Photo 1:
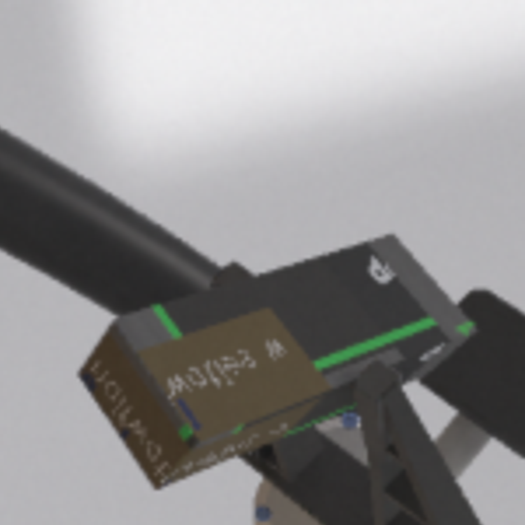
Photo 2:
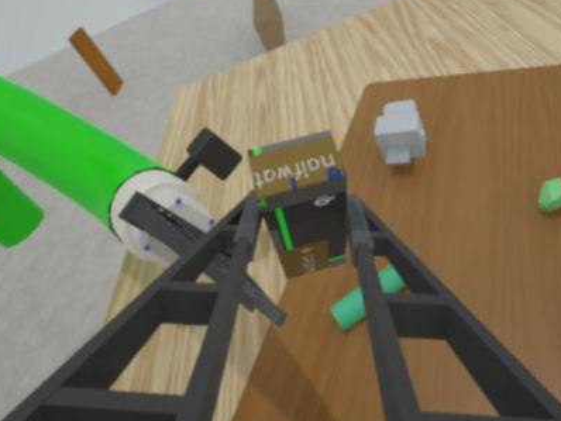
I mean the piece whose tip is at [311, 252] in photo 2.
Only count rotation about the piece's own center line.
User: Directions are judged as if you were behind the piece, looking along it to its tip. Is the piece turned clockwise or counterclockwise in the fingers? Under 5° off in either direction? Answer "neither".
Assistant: counterclockwise

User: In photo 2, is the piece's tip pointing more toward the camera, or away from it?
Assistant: away

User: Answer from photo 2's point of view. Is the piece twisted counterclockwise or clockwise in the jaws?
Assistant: counterclockwise

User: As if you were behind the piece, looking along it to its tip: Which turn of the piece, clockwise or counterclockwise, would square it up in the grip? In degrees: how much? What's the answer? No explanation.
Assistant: 16° clockwise
